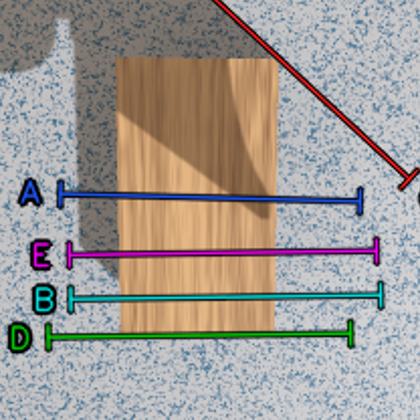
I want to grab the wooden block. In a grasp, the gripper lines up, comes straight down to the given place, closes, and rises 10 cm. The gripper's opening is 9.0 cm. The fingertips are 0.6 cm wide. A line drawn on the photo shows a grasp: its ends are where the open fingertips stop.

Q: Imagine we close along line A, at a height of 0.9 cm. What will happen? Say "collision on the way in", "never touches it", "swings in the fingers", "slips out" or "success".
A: success
